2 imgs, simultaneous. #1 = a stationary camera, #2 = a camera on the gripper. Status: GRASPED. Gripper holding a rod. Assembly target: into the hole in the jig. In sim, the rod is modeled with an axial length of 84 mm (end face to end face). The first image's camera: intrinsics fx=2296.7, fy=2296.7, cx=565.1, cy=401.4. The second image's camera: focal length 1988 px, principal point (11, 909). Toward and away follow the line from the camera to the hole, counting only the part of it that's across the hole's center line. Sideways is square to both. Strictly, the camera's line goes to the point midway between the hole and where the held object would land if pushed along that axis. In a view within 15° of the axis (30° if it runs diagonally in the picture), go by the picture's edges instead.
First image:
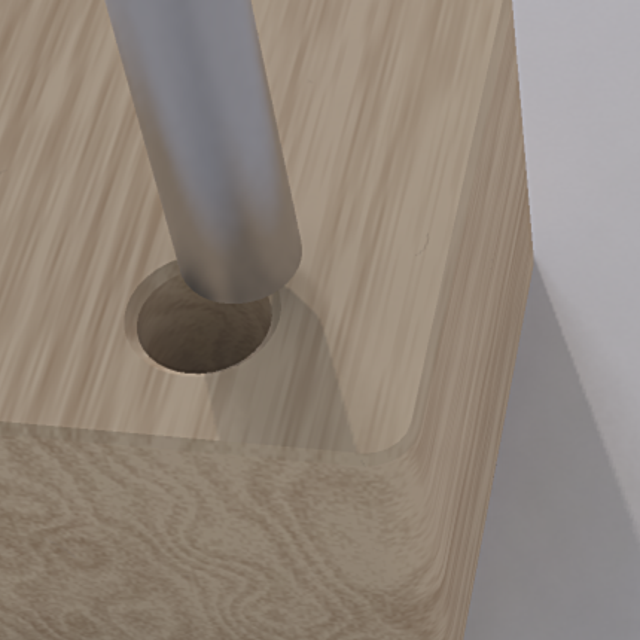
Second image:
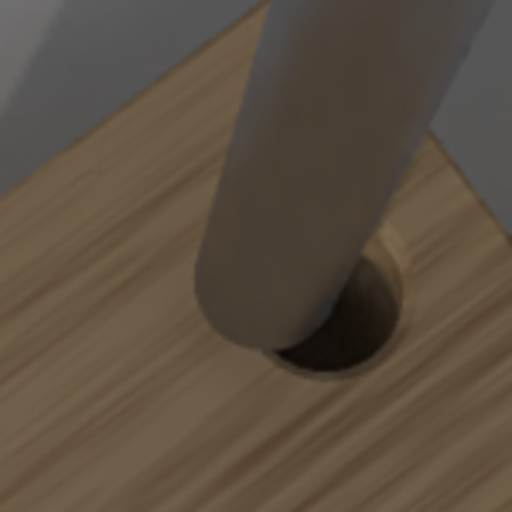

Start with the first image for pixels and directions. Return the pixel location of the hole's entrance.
(202, 313)

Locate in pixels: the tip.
(243, 265)

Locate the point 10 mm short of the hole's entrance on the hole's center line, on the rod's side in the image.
(183, 241)

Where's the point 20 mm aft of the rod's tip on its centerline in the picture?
(205, 112)

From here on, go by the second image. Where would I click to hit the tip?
(263, 284)

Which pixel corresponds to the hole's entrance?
(327, 291)

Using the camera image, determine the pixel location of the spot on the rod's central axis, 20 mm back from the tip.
(301, 191)

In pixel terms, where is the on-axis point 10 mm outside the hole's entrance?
(349, 249)

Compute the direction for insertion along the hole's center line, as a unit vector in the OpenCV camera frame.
[0.00, 0.00, 1.00]

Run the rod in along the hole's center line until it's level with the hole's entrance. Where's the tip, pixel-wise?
(260, 292)

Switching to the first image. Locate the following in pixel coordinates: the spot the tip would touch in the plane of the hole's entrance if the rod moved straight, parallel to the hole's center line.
(246, 279)

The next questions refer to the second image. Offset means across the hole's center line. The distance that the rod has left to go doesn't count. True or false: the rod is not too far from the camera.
True
